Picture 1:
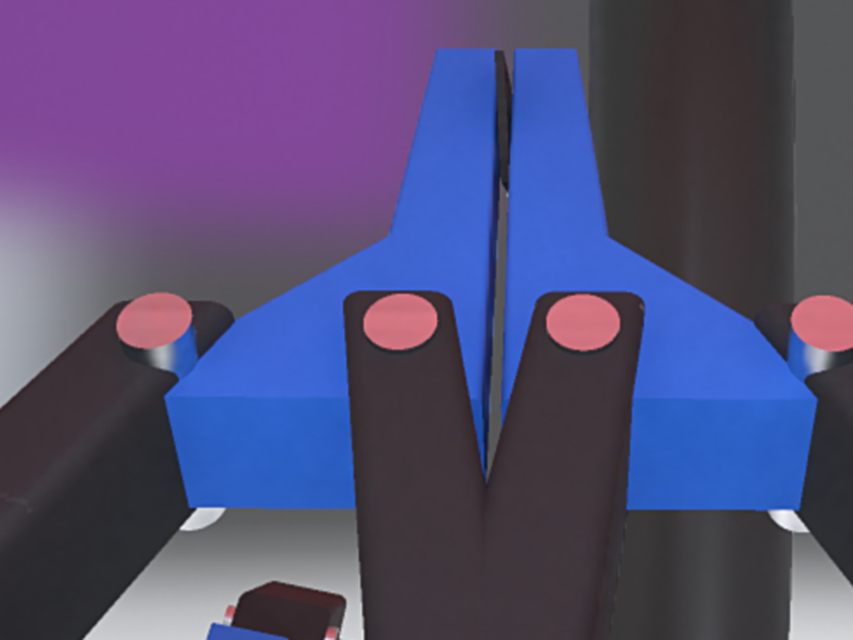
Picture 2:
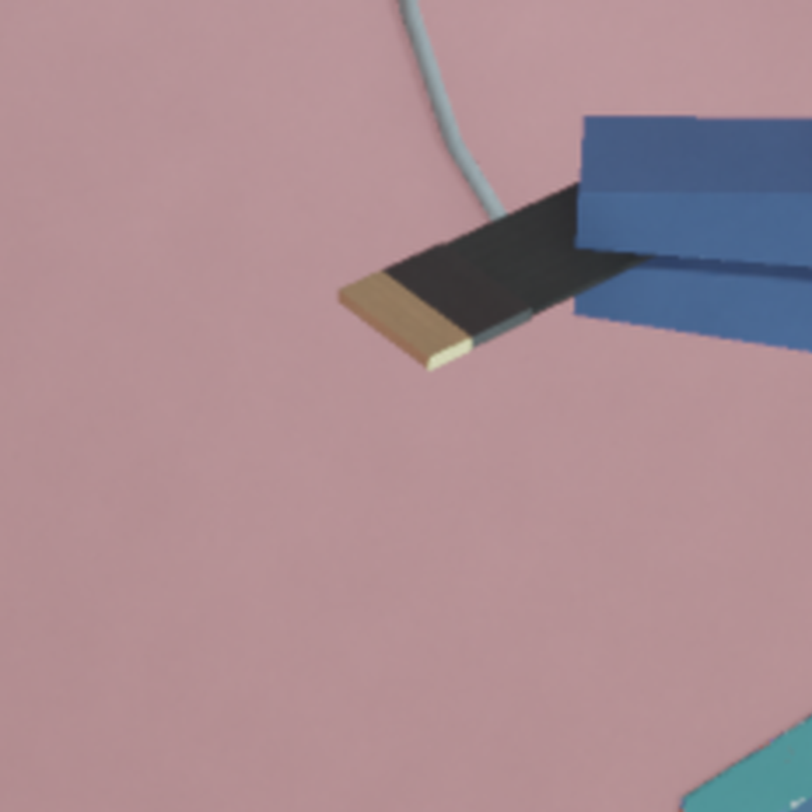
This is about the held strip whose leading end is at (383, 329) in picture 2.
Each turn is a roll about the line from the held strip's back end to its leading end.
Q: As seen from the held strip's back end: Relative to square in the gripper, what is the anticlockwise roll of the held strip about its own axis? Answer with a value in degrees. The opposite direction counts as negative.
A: +4
